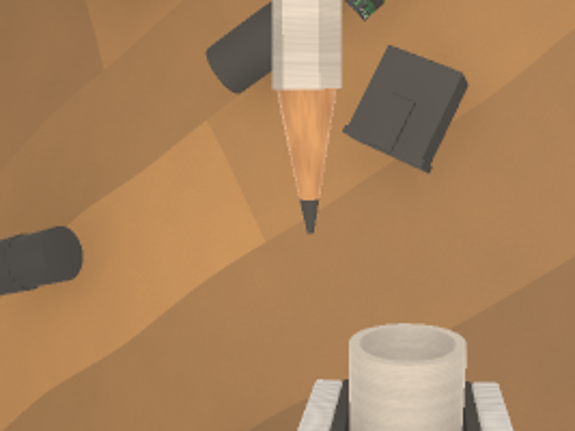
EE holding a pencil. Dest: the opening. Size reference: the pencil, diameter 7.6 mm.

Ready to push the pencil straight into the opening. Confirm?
No. Tilt the pencil's back end 6° away from the camera, pivoting on its leading end. Shift the pencil 12 mm right and 6 mm away from the camera. Then push it straight in.
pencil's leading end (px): (310, 233)
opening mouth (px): (407, 342)
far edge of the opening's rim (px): (404, 326)
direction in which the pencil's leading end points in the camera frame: [0.00, 0.98, 0.21]
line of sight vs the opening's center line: 69°
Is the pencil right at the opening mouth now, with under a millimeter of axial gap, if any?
no
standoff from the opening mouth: 15 mm
